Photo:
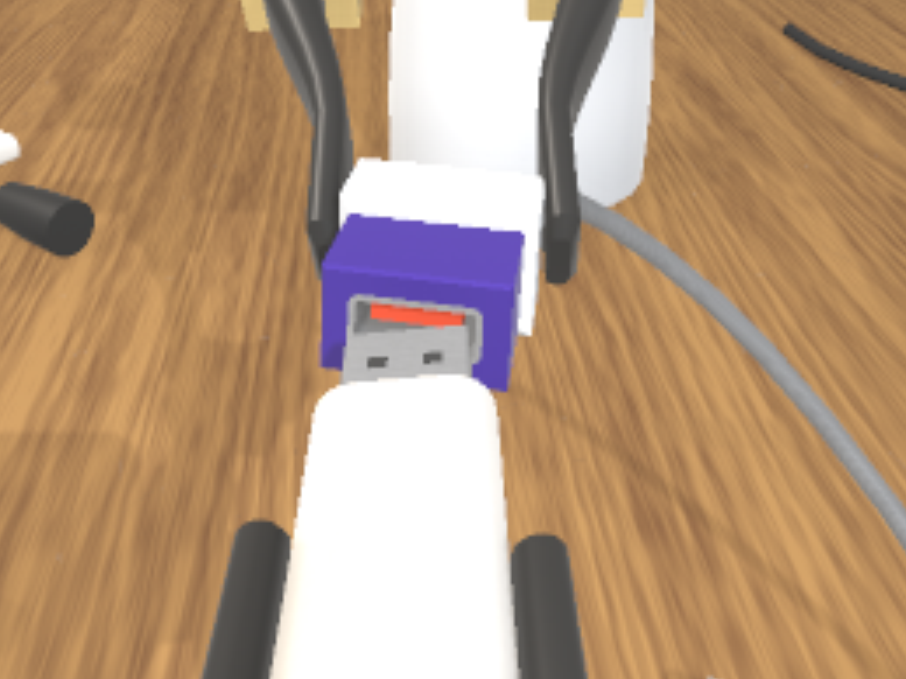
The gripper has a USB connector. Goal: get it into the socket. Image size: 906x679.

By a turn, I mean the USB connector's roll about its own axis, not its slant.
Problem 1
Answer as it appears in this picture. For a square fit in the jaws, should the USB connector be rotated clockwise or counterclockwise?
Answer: Clockwise
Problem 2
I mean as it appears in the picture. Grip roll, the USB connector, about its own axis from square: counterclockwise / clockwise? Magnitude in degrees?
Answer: Counterclockwise, 9 degrees
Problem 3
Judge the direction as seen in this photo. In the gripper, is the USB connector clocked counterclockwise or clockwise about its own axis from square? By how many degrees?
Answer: Counterclockwise, 9 degrees
